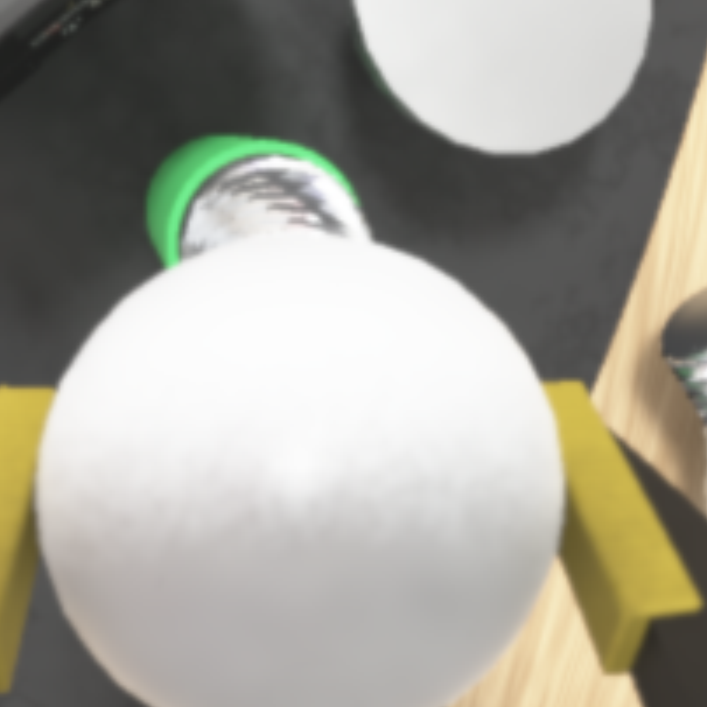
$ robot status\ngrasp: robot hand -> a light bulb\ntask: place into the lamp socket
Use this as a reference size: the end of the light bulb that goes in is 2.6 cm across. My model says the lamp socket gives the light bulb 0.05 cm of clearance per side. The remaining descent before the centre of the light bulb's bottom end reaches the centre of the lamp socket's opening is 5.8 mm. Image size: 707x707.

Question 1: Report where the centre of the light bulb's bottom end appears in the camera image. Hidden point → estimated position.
(275, 239)
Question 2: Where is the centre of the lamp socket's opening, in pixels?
(267, 242)
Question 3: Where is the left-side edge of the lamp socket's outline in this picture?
(176, 244)
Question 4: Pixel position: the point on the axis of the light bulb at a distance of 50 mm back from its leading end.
(296, 457)
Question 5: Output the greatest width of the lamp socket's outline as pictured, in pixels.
181 px
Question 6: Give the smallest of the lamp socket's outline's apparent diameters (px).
175 px
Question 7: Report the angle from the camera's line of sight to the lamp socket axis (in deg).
13°
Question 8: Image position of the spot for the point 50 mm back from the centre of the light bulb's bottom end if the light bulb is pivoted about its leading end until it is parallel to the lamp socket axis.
(383, 307)
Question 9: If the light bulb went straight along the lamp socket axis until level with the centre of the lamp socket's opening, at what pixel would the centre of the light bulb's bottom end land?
(268, 234)
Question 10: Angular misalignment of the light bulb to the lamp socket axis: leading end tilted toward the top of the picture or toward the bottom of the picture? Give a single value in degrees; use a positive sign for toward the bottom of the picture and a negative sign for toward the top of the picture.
-17
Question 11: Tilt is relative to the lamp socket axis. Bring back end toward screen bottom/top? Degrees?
Toward screen top, 17°
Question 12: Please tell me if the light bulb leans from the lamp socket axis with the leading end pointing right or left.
right
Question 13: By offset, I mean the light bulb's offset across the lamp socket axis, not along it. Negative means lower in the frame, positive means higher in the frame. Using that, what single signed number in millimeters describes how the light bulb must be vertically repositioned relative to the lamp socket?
-1 mm
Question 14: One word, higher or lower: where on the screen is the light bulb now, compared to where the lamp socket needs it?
higher
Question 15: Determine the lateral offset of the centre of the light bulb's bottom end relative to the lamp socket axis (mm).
1 mm
